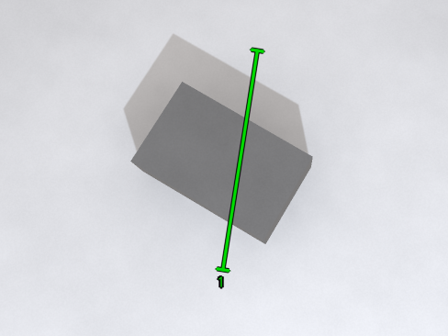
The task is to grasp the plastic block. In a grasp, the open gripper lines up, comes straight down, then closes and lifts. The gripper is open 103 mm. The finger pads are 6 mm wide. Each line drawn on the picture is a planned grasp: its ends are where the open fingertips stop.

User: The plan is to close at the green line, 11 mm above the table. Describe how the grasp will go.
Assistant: It's held firmly, and lifts cleanly.
